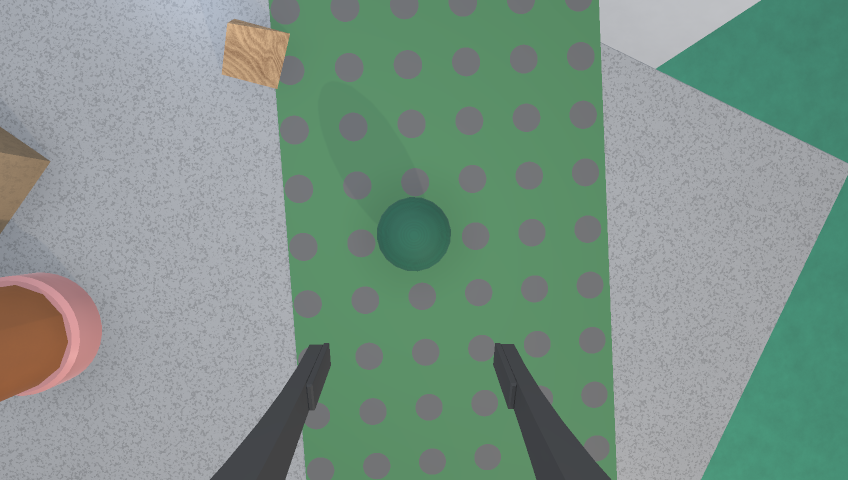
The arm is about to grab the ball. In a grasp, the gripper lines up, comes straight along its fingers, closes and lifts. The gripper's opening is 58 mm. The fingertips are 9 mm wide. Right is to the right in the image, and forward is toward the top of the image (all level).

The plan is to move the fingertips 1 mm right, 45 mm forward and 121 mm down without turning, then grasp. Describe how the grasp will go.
It's held firmly, and lifts cleanly.

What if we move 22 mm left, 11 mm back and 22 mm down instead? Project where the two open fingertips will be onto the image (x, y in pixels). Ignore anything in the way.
[291, 361] and [430, 361]

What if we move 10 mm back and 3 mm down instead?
[332, 379] and [491, 378]
